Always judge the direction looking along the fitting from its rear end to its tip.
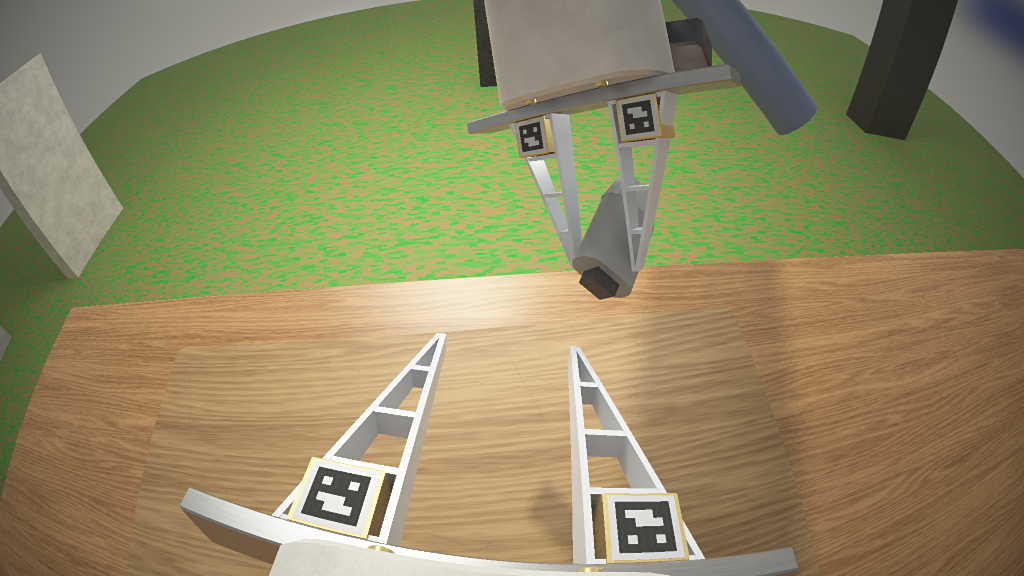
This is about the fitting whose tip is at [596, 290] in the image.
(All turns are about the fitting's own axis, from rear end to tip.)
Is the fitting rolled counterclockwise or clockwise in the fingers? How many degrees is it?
Clockwise, 23 degrees

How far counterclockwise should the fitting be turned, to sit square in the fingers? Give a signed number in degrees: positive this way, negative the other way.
23
